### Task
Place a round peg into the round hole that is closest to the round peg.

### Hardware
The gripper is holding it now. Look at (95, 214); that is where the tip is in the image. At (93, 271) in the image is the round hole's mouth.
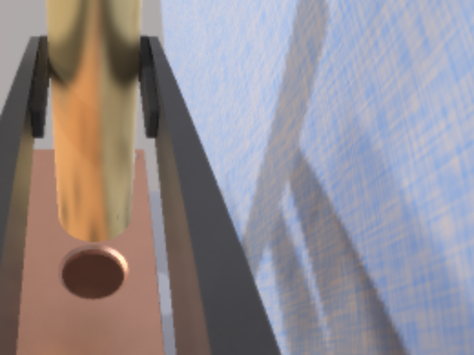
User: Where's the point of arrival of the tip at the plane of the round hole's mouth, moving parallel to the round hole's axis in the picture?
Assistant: (94, 285)
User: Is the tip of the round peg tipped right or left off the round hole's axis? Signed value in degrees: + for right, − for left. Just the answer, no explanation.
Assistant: 0
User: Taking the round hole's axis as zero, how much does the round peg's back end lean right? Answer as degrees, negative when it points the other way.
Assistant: 0
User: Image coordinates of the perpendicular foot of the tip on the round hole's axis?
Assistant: (93, 198)
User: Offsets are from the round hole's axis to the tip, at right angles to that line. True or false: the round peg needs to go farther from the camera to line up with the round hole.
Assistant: True
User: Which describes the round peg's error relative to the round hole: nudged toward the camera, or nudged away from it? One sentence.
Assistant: It's nudged toward the camera.
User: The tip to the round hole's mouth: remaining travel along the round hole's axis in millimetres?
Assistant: 37.7 mm
